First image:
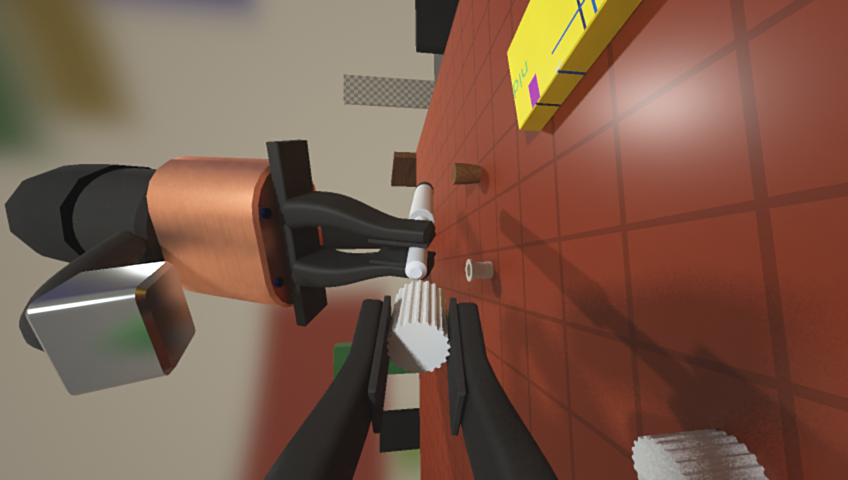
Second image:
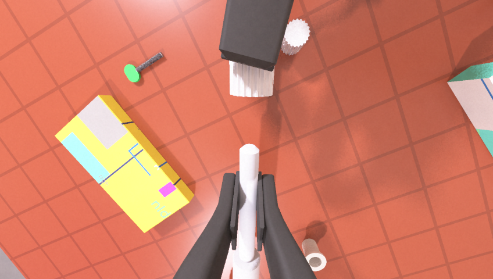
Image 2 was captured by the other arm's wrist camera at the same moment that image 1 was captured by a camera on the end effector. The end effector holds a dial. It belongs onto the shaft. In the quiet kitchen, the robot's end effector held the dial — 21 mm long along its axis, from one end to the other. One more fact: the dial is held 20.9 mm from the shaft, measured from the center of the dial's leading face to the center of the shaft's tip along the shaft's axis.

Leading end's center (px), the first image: (420, 302)
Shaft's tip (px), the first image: (415, 272)
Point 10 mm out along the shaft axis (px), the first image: (414, 285)
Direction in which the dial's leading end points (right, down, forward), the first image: [0.03, -0.35, 0.94]
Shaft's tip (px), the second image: (249, 146)
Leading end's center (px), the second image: (251, 94)
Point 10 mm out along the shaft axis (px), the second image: (250, 123)
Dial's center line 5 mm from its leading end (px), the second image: (251, 80)
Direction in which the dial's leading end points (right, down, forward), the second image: [-0.02, 0.93, 0.36]
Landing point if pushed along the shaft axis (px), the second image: (249, 143)
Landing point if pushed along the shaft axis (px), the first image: (422, 273)
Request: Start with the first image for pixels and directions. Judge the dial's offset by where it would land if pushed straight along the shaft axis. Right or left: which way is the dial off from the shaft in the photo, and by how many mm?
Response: Right, 2.6 mm
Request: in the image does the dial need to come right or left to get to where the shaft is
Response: left
